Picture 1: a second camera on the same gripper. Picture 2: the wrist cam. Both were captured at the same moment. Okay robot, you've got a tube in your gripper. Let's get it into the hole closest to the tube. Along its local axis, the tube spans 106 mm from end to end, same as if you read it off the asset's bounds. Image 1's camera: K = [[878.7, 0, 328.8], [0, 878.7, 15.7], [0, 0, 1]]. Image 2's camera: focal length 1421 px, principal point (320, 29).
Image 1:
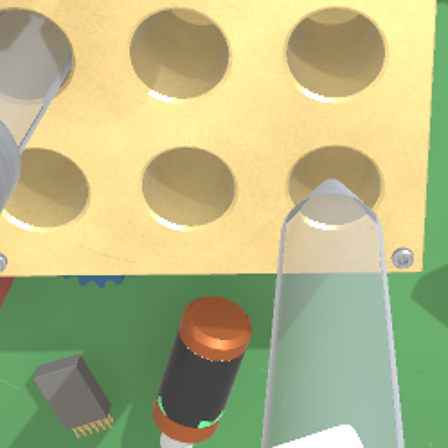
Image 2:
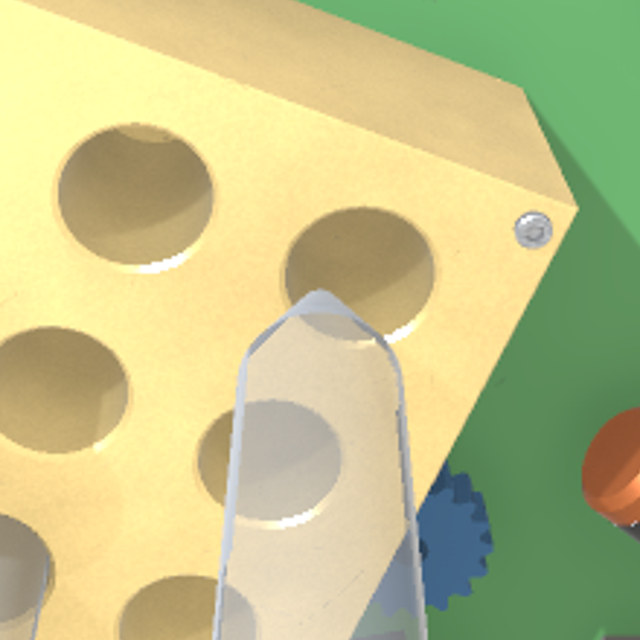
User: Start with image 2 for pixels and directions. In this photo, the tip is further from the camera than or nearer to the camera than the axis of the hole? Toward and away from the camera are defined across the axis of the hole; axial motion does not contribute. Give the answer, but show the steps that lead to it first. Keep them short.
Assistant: Image 2: tip at (320, 306), hole at (360, 279)
Image 1: tip at (331, 189), hole at (334, 188)
Let g be the gap along the axis, d the offset away from image 2's camera, and s the offset to the right in image 2
s ≈ -6.7 mm
In image 2 it looks 3.2 mm out along the axis: 0.5 g + 0.86 d + 0.03 s = 3.2
In image 1 it looks -0.8 mm across the axis (right is positive): -0.9 d + 0.45 s = -0.8
Solving: g = 11.0 mm, d = -2.5 mm
Answer: Nearer

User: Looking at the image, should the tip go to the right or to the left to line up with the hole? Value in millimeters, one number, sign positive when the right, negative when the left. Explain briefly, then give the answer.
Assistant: Tip at (320, 306), hole at (360, 279)
Gap along the axis ≈ 10.8 mm
Pushed straight in, it lands at (316, 270)
Its miss has a component of 42.3 px to the left
Scale that way ≈ 6.35 px/mm
Offset = 42.3 / 6.35 = 6.7 mm
Answer: 6.7

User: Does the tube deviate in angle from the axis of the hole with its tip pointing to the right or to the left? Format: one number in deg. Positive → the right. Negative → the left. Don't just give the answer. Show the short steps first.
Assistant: Tip at (320, 306)
50 mm back along its center line: (320, 531)
If it were straight, that would be at (339, 530)
The difference has a component of 19.4 px to the left
At about 8.56 px/mm, that's 19.4 / 8.56 = 2.3 mm
Its rear end leans asin(2.3 / 50) = 3° that way, so its tip points to the right
Answer: 3
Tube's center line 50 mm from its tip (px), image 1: (332, 328)
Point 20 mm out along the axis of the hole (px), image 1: (337, 236)
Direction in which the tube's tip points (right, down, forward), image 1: [0.00, -0.34, 0.94]
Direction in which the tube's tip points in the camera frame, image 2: [0.00, -0.34, 0.94]
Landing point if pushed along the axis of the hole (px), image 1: (330, 165)

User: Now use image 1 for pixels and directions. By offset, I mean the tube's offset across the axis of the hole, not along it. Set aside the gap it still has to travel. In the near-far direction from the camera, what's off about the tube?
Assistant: It's too near the camera.

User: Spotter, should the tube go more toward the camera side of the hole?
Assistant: No

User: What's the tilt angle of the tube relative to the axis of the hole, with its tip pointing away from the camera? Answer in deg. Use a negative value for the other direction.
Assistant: 2

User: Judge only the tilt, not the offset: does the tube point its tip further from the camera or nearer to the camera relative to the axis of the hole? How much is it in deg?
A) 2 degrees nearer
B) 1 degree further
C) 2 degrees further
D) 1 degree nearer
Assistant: C
